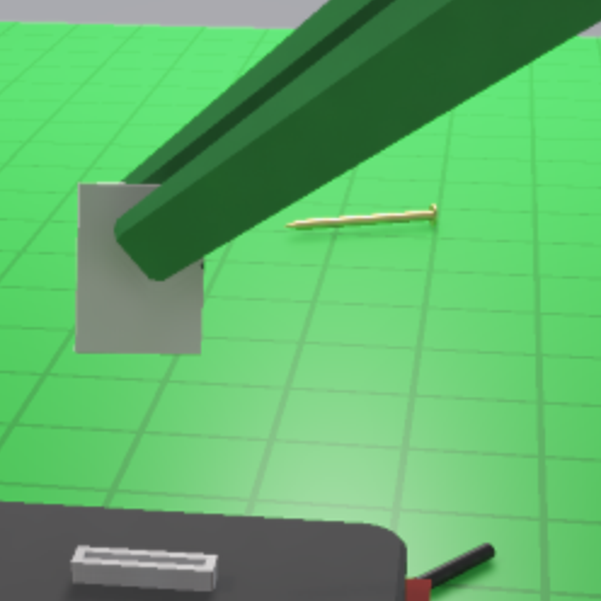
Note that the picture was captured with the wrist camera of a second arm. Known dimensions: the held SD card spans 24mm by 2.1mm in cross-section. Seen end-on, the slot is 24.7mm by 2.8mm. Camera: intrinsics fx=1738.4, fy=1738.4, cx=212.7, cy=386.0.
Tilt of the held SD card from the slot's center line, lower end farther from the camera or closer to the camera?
Closer
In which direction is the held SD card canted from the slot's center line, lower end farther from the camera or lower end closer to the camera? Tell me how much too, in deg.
Closer, 12°
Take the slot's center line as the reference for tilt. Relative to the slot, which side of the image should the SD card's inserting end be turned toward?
Right
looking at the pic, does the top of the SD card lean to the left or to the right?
right
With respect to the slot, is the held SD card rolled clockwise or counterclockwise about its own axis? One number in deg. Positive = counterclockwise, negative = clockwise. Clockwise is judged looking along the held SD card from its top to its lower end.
17
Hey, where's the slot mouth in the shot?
[144, 558]
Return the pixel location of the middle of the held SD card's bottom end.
[137, 353]
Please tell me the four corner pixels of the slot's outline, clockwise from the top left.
[85, 551], [206, 559], [204, 565], [82, 558]
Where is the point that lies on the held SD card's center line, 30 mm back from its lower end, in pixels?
[142, 195]
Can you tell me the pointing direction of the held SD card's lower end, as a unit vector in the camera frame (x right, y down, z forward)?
[-0.04, 0.98, 0.19]
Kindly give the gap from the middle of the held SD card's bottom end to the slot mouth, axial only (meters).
0.044 m
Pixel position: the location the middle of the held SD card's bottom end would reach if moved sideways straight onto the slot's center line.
[139, 353]
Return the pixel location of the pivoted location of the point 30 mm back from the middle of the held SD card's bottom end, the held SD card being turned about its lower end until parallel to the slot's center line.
[134, 201]
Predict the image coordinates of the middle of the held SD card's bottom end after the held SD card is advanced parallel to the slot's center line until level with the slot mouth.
[143, 558]
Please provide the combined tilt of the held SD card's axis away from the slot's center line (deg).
13°
